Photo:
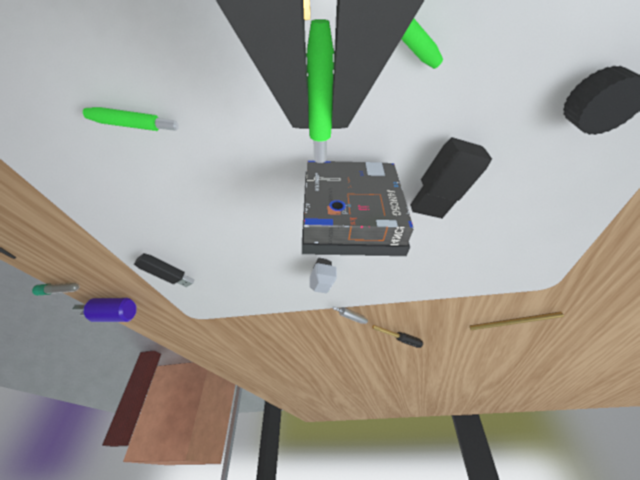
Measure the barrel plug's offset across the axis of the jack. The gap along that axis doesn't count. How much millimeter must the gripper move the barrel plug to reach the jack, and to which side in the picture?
9.4 mm to the right

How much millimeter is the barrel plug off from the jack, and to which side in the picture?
9.4 mm to the left

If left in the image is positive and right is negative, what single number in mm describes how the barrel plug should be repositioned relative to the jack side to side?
-9.4 mm

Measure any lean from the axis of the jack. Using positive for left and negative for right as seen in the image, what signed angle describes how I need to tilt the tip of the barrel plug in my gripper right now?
2°

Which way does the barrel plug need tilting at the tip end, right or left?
Left

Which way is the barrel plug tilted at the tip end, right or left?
Right

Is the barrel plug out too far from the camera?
No
